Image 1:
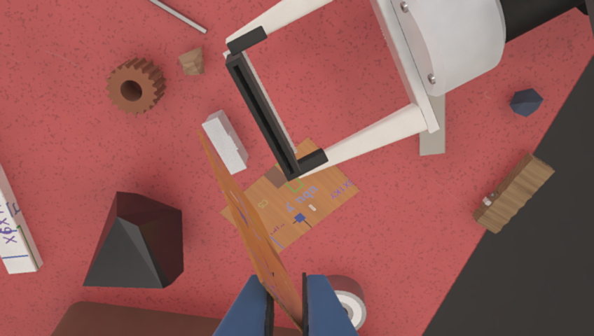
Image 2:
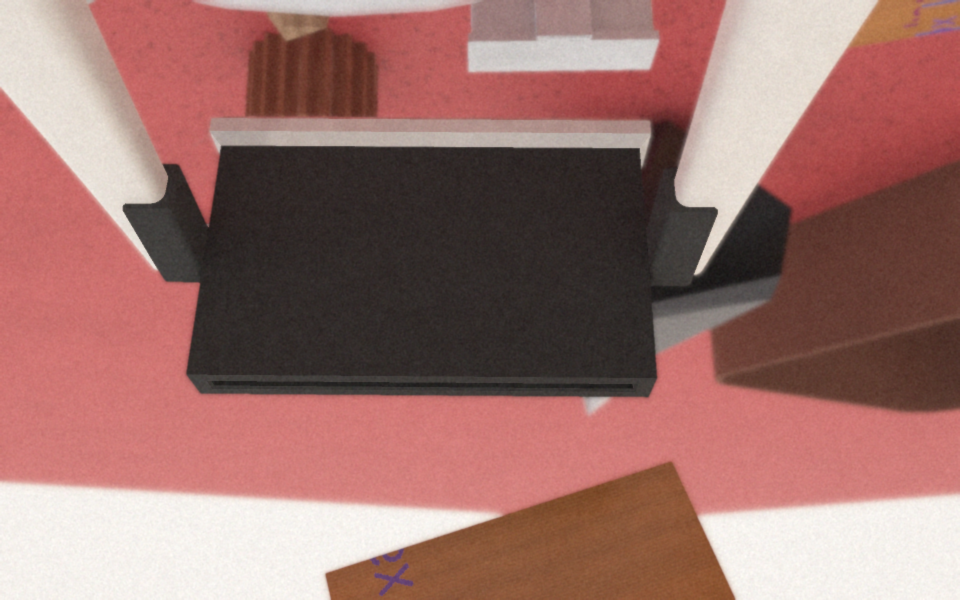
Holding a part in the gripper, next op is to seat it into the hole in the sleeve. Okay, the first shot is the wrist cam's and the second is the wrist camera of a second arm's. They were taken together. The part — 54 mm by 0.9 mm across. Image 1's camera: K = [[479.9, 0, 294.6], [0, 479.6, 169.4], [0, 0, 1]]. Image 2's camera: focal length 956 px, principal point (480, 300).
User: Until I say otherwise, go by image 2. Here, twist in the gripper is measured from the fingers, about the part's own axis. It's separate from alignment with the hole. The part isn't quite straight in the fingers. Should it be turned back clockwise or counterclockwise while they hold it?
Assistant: It should be turned back clockwise, 24.6 degrees.
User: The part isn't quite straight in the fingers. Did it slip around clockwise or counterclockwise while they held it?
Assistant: It slipped around counterclockwise, 24.6 degrees.
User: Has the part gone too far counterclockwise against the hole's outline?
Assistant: Yes
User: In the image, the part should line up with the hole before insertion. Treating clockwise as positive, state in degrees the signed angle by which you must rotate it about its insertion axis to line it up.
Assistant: +1.7°
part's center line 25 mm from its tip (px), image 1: (245, 208)
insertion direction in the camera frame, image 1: [-0.11, -0.34, 0.93]
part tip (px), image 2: (502, 515)
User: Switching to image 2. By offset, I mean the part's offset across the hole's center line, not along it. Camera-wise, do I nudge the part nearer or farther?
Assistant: nearer
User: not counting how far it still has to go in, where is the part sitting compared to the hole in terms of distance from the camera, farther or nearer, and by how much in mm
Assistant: farther, 23.2 mm
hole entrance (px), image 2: (422, 386)
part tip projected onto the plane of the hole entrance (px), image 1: (230, 166)
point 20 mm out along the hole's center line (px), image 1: (267, 134)
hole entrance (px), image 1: (265, 122)
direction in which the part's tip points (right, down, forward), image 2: [-0.30, -0.79, 0.53]
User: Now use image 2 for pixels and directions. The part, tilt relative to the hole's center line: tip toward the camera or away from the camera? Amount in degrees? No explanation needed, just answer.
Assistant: 8.0 degrees away
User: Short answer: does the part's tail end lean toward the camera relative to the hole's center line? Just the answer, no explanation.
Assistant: yes
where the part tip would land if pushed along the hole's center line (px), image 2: (502, 442)
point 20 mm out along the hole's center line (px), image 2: (417, 540)
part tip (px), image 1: (229, 175)
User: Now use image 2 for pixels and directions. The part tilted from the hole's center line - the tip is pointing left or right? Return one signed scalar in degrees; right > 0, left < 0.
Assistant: -17.9
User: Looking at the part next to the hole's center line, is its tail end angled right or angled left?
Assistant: right
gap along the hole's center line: 11.3 mm
